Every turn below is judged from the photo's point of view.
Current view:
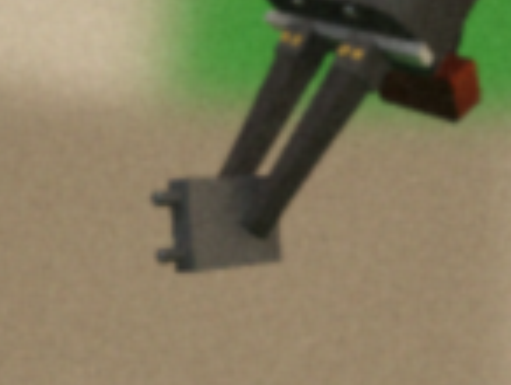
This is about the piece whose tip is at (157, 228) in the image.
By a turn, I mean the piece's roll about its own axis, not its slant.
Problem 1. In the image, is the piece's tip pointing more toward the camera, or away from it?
Toward
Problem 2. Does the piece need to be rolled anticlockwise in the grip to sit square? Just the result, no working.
No
